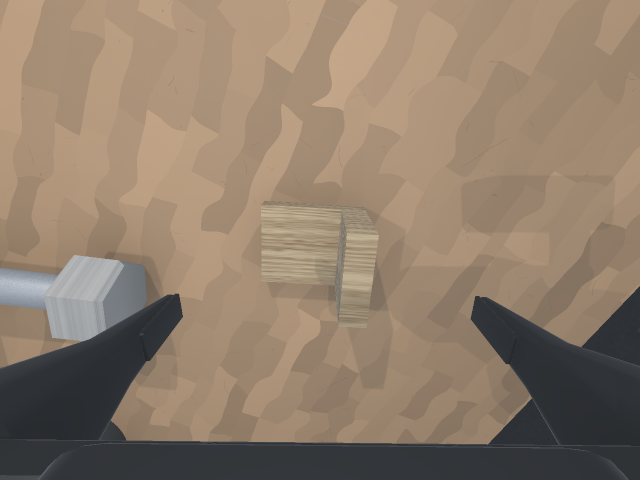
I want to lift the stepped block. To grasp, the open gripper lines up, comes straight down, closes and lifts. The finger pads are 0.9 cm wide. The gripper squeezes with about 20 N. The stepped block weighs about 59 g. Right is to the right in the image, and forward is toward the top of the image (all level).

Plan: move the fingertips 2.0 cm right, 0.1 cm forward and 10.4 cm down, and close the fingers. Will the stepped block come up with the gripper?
Yes

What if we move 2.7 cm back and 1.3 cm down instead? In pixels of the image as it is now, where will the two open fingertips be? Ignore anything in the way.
[205, 347] and [446, 349]

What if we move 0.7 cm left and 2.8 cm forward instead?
[145, 225] and [465, 227]
